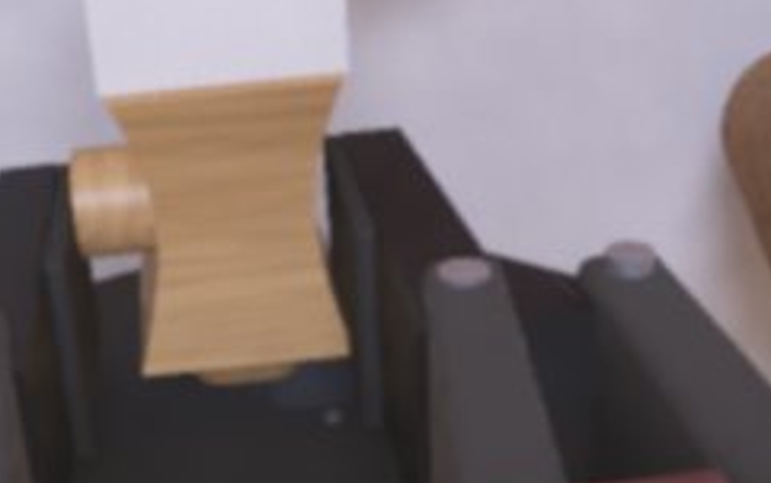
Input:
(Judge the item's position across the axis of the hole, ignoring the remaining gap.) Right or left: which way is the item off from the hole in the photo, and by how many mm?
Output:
Left, 9.3 mm

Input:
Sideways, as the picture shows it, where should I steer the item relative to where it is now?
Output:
Further right

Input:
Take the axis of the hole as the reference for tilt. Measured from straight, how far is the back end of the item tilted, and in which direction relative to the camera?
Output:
8°, toward the camera

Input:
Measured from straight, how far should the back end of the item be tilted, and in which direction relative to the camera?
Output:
8°, away from the camera

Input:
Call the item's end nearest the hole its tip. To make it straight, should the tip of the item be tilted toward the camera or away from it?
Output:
The tip should be tilted 8° toward the camera.

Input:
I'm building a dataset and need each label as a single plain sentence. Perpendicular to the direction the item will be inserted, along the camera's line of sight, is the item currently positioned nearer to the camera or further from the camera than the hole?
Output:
It is positioned further from the camera.

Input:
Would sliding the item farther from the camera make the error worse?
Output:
Yes

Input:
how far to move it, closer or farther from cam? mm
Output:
closer, 4.6 mm
